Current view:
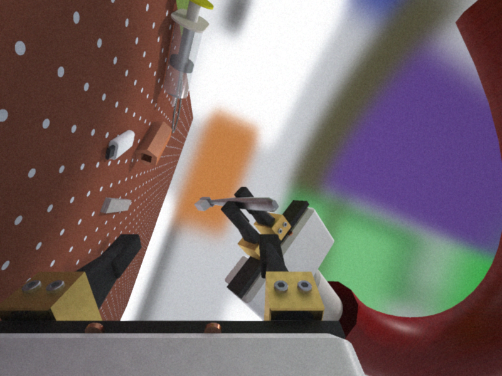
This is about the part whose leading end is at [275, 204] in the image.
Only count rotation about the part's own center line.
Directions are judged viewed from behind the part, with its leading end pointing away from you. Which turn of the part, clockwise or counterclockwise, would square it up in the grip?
Clockwise

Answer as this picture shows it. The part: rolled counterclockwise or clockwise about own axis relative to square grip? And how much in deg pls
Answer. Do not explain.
Clockwise, 9 degrees

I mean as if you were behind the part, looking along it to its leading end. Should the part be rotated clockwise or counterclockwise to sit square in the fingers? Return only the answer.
Clockwise
